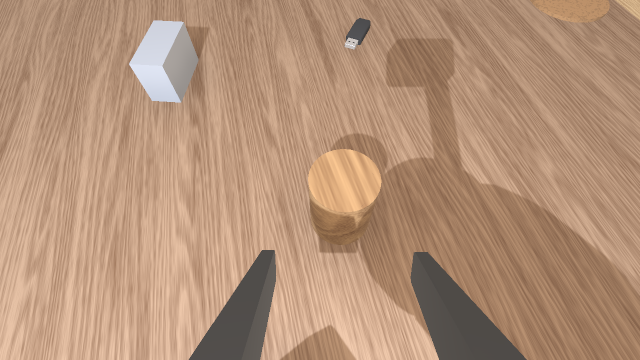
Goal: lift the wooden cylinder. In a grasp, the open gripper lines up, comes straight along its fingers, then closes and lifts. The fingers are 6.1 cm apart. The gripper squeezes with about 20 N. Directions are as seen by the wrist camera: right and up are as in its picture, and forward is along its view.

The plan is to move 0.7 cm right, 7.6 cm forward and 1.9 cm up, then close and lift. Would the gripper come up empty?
No.
